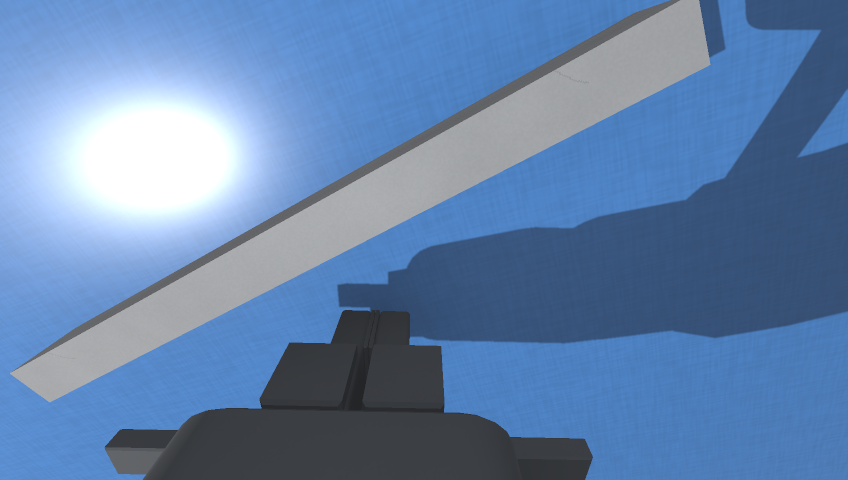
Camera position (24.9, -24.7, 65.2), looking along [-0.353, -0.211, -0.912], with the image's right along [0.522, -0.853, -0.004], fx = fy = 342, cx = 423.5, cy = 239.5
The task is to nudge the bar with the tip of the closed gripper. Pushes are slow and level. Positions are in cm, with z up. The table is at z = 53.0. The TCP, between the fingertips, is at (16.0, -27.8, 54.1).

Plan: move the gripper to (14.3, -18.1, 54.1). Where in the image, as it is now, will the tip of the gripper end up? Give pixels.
(118, 253)

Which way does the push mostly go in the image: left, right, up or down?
left

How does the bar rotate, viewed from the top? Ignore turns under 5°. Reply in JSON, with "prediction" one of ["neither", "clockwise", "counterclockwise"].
{"prediction": "clockwise"}

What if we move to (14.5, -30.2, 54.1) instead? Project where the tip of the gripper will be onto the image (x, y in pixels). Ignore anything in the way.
(410, 379)
